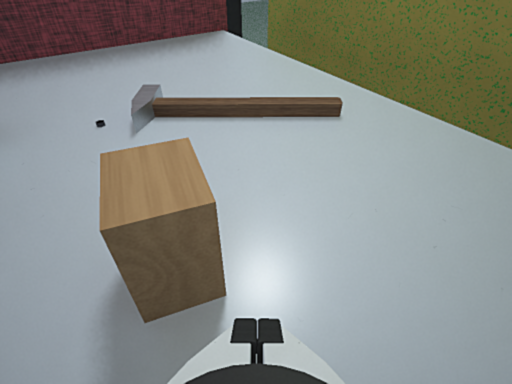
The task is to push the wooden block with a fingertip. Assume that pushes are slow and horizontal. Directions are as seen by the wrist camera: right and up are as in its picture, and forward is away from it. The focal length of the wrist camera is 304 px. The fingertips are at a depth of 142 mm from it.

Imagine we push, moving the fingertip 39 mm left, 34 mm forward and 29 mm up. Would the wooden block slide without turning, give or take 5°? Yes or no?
Yes

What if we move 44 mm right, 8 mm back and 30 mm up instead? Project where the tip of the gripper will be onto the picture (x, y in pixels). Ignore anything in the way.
(356, 279)

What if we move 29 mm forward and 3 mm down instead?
(256, 319)

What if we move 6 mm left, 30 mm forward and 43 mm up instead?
(246, 237)

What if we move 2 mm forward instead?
(257, 337)

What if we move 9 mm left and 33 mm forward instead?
(240, 311)
